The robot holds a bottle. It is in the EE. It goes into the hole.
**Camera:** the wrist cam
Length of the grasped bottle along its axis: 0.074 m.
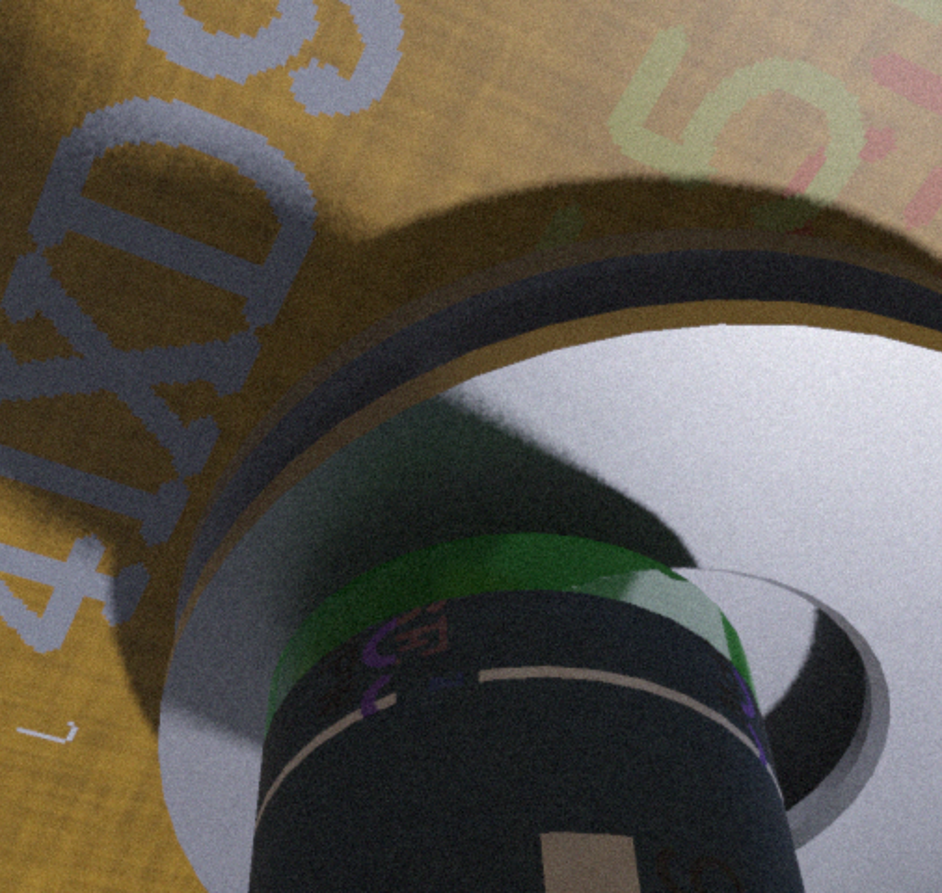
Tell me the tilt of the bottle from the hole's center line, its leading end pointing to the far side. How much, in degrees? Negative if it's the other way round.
-1

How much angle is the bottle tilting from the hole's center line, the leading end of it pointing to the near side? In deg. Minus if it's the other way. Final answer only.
+1

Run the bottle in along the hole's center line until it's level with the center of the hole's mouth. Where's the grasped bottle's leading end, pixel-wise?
(508, 665)

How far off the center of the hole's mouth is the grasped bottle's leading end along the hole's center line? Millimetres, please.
5.0 mm

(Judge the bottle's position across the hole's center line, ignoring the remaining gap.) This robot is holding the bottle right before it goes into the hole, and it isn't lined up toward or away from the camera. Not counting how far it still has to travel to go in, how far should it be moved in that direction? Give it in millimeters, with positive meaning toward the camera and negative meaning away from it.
-15.5 mm

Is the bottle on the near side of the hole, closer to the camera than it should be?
Yes

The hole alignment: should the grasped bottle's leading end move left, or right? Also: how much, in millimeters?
Right, 13.8 mm

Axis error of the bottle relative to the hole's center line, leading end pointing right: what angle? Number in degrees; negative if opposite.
+1

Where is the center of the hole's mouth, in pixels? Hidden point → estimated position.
(655, 748)

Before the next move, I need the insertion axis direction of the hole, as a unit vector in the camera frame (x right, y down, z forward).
[-0.10, -0.59, 0.80]

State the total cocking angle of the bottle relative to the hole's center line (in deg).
2 degrees
